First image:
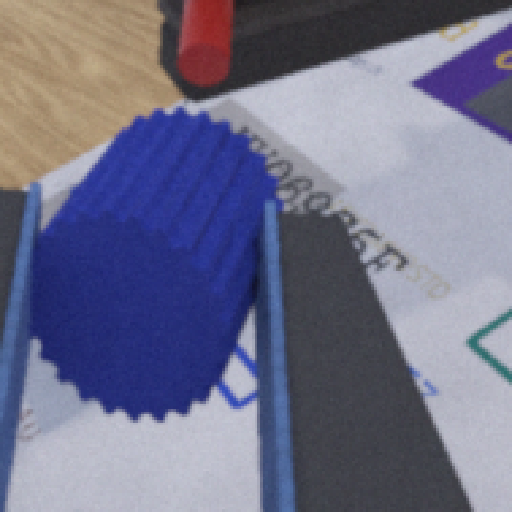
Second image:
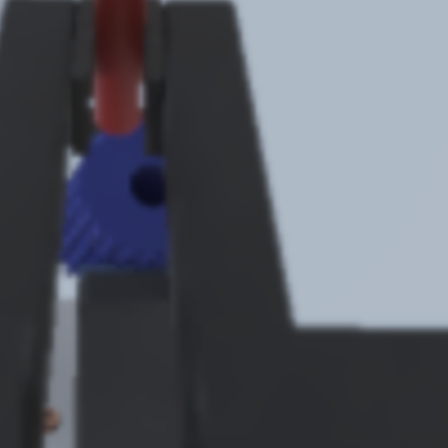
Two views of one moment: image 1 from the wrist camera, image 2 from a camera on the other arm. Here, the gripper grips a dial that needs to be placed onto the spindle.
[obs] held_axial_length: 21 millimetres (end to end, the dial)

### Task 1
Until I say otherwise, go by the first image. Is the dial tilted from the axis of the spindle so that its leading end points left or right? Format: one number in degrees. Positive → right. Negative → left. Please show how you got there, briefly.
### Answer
Leading end at (191, 196)
20 mm back along its center line: (122, 313)
If it were straight, that would be at (175, 370)
The difference has a component of 57.6 px left
At about 11.66 px/mm, that's 57.6 / 11.66 = 4.9 mm
Its tail end leans asin(4.9 / 20) = 14° that way, so its leading end points right
Answer: 14
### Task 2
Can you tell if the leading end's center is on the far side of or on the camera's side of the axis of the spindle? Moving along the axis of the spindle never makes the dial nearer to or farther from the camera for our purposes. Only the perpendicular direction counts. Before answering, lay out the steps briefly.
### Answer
The first image: leading end at (191, 196), spindle at (203, 64)
The second image: leading end at (151, 185), spindle at (117, 116)
Let g be the gap along the axis, d the offset away from the first image's camera, and s the offset to the right in the first image
s ≈ 0.0 mm
In the first image it looks 13.0 mm out along the axis: 0.63 g + 0.78 d = 13.0
In the second image it looks 4.6 mm across the axis (right is positive): 1.0 d + 0.01 s = 4.6
Solving: g = 14.9 mm, d = 4.6 mm
Answer: far side
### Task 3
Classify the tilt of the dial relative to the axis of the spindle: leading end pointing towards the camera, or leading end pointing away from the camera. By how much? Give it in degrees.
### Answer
13° away
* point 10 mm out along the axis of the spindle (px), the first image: (197, 126)
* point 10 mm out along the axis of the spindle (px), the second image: (116, 162)
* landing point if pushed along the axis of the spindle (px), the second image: (154, 117)
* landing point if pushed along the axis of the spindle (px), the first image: (200, 97)
